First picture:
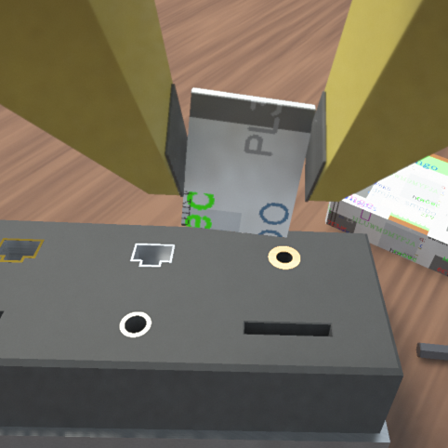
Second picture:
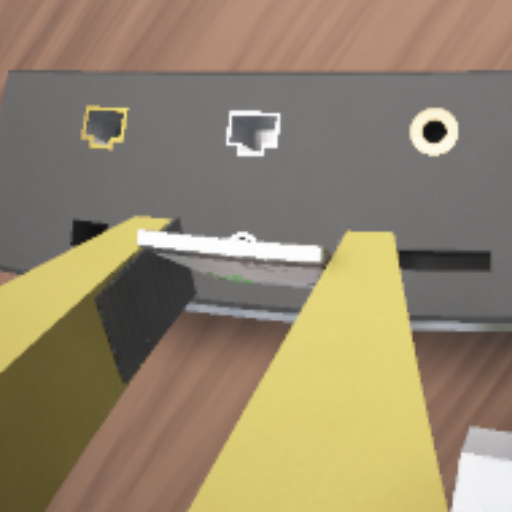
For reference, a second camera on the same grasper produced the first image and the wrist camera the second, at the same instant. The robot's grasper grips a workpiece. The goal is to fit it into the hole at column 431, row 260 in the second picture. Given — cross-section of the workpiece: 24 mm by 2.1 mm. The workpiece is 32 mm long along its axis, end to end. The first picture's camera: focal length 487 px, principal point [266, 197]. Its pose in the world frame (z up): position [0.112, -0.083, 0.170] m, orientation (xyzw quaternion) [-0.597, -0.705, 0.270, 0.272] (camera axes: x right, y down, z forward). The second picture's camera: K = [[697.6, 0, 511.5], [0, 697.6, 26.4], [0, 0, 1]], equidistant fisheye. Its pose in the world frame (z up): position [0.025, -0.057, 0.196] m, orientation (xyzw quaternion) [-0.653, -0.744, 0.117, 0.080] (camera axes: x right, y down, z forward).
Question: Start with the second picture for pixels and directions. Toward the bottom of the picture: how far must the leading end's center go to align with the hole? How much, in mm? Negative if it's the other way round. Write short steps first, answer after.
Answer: Leading end at [288, 279], hole at [431, 260]
Gap along the axis ≈ 45.4 mm
Pushed straight in, it lands at [357, 290]
Its miss has a component of 33.0 px toward the bottom of the picture
Scale that way ≈ 4.41 px/mm
Offset = 33.0 / 4.41 = 7.5 mm
Final answer: -7.5
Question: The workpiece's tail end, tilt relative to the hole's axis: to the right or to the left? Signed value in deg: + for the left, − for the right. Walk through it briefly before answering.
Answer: Leading end at [288, 279]
30 mm back along its center line: [230, 249]
If it were straight, that would be at [207, 264]
The difference has a component of 21.1 px to the right
At about 7.24 px/mm, that's 21.1 / 7.24 = 2.9 mm
Its tail end leans asin(2.9 / 30) = 6° that way, so its leading end points to the left
Final answer: -6
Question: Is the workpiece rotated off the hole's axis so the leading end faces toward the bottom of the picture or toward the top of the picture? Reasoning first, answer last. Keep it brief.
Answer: Leading end at [288, 279]
30 mm back along its center line: [230, 249]
If it were straight, that would be at [207, 264]
The difference has a component of 16.8 px toward the top of the picture
At about 8.05 px/mm, that's 16.8 / 8.05 = 2.1 mm
Its tail end leans asin(2.1 / 30) = 4° that way, so its leading end points toward the bottom of the picture
Final answer: Down
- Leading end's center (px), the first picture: [234, 229]
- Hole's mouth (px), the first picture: [288, 328]
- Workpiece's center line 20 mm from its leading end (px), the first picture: [246, 152]
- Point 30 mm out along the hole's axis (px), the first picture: [298, 256]
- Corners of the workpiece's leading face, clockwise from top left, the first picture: [182, 220], [286, 232], [286, 238], [181, 226]
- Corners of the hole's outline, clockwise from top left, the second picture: [373, 249], [490, 251], [490, 271], [372, 268]
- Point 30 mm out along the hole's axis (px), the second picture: [406, 248]
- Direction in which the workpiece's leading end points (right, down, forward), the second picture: [-0.06, 0.46, 0.89]
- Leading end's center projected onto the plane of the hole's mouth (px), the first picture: [231, 348]
